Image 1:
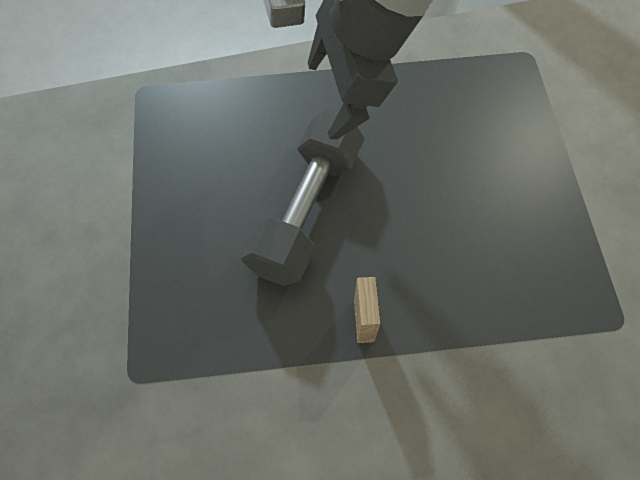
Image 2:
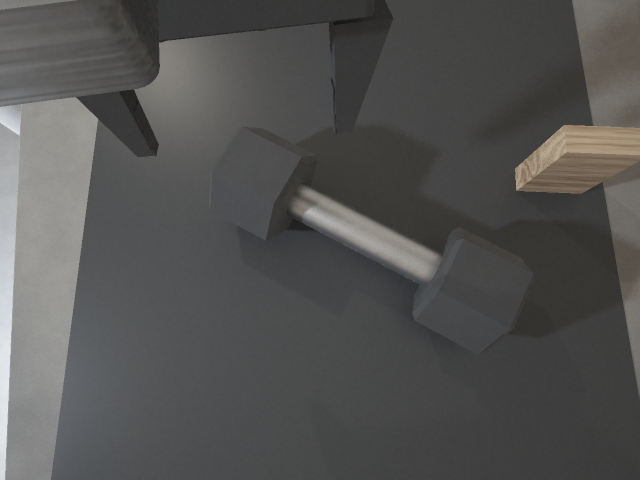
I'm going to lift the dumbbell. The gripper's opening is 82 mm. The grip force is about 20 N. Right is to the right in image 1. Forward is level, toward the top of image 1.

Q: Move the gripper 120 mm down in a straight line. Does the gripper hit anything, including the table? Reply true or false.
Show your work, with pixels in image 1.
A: Path of the gripper's tip: (321, 100) to (321, 164)
Height above the table: 113 mm to -7 mm
After 100 mm, the body of the gripper hits the dumbbell at (352, 119).
Answer: true
